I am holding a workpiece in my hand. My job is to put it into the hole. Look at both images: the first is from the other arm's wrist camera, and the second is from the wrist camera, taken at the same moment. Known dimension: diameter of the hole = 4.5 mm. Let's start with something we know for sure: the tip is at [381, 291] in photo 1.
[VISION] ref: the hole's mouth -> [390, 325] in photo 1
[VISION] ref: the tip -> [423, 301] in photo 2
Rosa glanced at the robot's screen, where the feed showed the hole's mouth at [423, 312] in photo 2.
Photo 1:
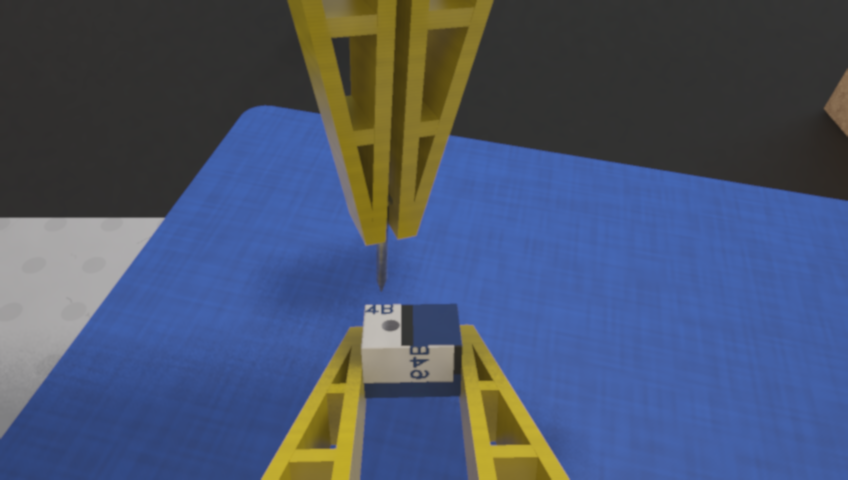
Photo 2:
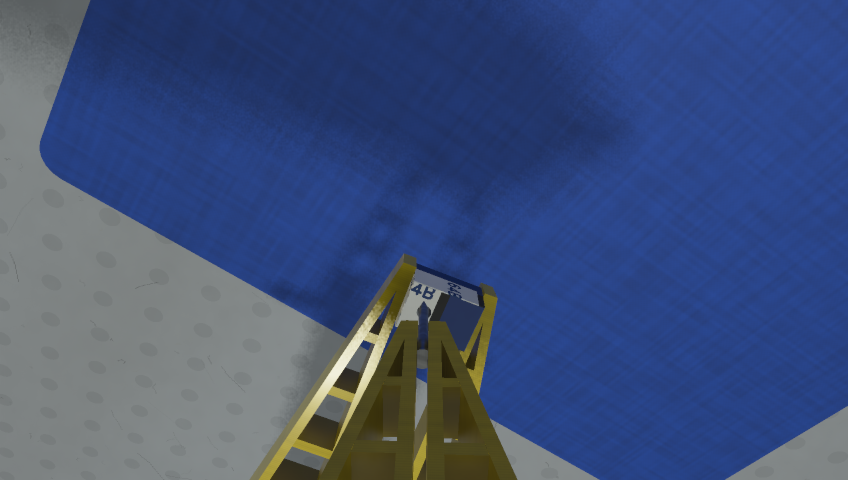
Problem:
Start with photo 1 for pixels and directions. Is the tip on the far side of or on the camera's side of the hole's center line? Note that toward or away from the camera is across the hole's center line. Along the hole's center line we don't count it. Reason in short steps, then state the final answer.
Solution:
Photo 1: tip at [381, 291], hole at [390, 325]
Photo 2: tip at [423, 301], hole at [423, 312]
Let g be the gap along the axis, d the offset away from photo 1's camera, and s the offset to the right in photo 1
s ≈ -1.9 mm
In photo 1 it looks 8.3 mm out along the axis: 0.78 g + 0.62 d + 0.01 s = 8.3
In photo 2 it looks -3.2 mm out along the axis: 0.41 g - 0.87 d + 0.26 s = -3.2
Solving: g = 6.0 mm, d = 5.9 mm
So: far side

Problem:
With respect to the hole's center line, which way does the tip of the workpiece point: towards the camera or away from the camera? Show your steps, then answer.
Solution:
Tip at [381, 291]
10 mm back along its center line: [381, 259]
If it were straight, that would be at [379, 256]
The difference has a component of 2.8 px towards the camera
At about 2.29 px/mm, that's 2.8 / 2.29 = 1.2 mm
Its back end leans asin(1.2 / 10) = 7° that way, so its tip points away from the camera
So: away

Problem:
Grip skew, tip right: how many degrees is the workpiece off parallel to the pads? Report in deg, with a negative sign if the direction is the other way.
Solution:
0

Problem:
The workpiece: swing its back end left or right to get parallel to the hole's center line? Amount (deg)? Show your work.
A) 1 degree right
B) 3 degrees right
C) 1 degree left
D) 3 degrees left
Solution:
Tip at [381, 291]
10 mm back along its center line: [381, 259]
If it were straight, that would be at [379, 256]
The difference has a component of 2.1 px right
At about 4.27 px/mm, that's 2.1 / 4.27 = 0.5 mm
Its back end leans asin(0.5 / 10) = 3° that way, so its tip points left
So: D

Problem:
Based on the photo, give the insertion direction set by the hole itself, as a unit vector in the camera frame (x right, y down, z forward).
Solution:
[0.01, 0.86, 0.51]

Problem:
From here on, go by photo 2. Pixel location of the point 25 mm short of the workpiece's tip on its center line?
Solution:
[422, 351]

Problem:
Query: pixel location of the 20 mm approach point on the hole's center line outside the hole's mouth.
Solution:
[422, 342]

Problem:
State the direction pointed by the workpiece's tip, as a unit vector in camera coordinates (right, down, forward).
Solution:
[0.02, -0.43, 0.90]

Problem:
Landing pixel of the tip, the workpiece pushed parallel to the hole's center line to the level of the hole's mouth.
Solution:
[424, 293]

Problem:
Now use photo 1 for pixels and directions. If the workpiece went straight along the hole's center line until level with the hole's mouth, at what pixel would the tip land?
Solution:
[382, 311]
